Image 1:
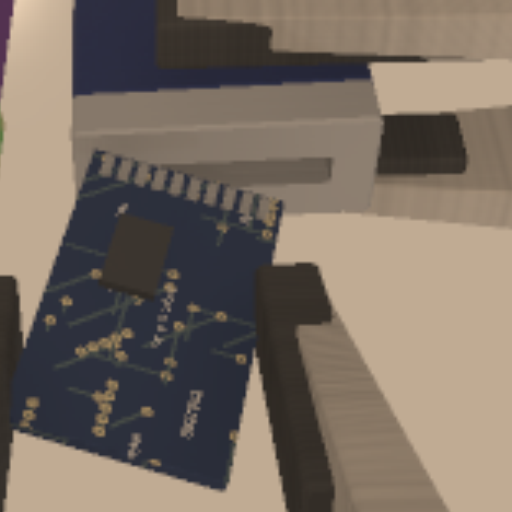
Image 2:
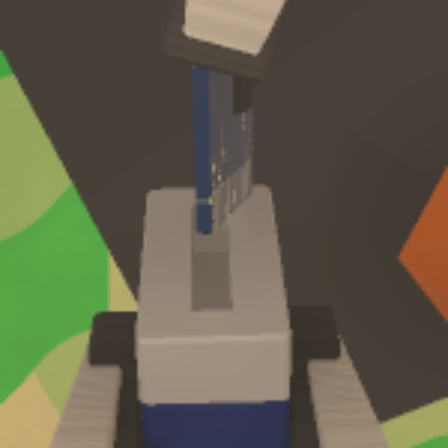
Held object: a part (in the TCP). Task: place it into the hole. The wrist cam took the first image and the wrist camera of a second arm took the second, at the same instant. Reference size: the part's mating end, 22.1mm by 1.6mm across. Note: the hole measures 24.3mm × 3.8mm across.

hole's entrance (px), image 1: [224, 174]
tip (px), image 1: [187, 179]
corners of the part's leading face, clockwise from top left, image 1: [94, 147], [284, 200], [280, 210], [92, 158]
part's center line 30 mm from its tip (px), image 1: [132, 377]
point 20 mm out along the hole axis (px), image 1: [238, 300]
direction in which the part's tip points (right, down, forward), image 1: [0.26, -0.74, 0.63]
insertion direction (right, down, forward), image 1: [0.03, -0.75, 0.66]
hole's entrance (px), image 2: [210, 252]
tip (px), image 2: [226, 211]
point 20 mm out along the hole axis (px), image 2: [204, 59]
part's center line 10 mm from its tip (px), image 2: [225, 113]
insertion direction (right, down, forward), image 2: [0.06, 0.84, 0.54]
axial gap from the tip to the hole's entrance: 2.6 mm
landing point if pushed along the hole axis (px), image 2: [227, 233]
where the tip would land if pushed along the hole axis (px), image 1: [186, 164]

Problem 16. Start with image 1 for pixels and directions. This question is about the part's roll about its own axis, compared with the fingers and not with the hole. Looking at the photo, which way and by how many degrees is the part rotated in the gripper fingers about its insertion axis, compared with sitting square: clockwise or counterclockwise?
clockwise, 12°

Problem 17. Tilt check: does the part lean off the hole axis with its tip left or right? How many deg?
right, 13 degrees

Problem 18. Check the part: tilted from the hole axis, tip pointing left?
no

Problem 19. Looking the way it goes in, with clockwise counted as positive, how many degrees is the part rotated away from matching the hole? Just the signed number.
+12

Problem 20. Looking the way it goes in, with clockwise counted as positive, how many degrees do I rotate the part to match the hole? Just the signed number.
-12

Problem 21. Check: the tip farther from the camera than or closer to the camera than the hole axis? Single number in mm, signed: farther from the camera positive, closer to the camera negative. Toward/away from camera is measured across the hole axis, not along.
-2.2

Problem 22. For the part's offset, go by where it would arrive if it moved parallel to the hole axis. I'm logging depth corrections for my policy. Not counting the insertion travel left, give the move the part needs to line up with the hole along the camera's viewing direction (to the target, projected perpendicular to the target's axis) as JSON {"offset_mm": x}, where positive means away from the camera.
{"offset_mm": 2.2}

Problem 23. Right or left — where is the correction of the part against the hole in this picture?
Right

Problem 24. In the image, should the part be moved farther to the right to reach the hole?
Yes
